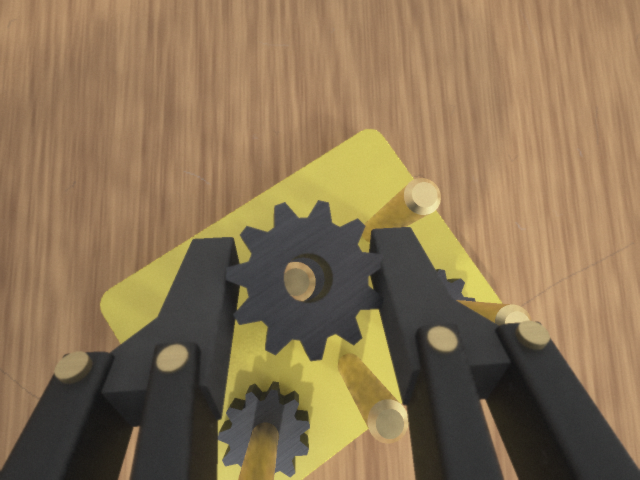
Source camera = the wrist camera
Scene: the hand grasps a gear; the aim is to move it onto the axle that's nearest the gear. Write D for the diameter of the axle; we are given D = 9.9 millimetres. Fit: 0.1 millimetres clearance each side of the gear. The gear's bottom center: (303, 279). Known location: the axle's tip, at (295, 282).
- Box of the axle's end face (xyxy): [281, 268, 309, 295]
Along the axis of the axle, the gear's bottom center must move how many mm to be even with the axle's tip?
Unclear from nearly end-on: probably 0 to 4 mm. A side view would help.
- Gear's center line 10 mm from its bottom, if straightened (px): (304, 277)
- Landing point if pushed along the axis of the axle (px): (303, 279)
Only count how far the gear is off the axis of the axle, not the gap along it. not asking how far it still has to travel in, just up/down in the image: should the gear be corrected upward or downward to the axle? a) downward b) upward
a
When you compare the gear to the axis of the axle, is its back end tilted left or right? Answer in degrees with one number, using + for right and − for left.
4.4
